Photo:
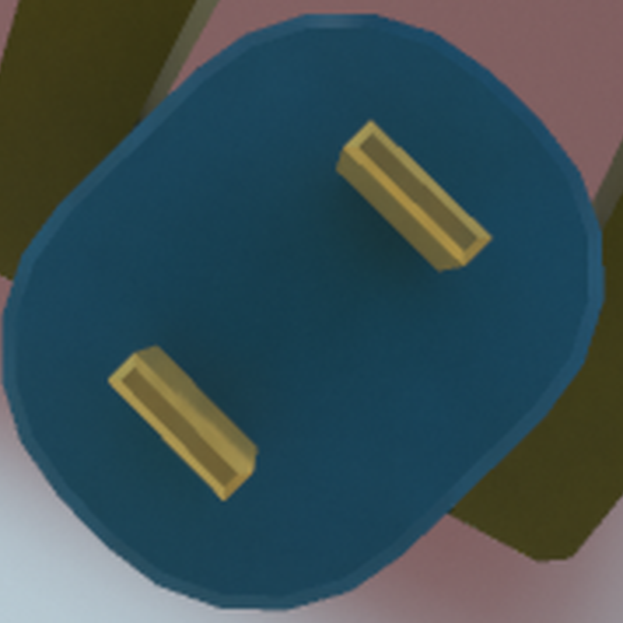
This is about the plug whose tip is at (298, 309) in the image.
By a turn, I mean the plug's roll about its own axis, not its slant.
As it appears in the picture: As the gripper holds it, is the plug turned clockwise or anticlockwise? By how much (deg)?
clockwise, 18°
